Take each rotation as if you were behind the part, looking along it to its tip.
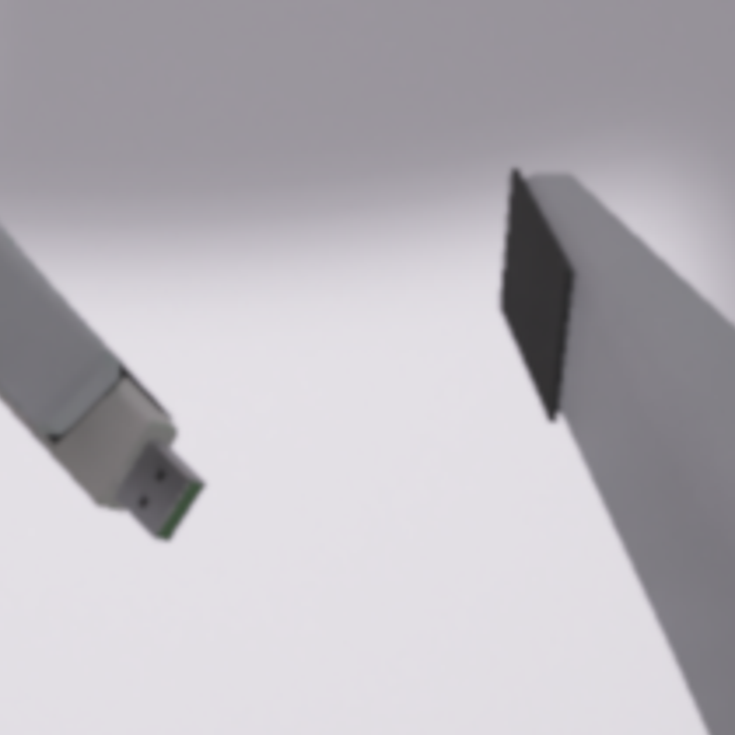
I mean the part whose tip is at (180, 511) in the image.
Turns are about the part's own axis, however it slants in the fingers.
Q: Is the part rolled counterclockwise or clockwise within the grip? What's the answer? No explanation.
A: Clockwise
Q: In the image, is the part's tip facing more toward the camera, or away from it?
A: Toward
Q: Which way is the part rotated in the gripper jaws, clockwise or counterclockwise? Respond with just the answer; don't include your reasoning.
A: Clockwise
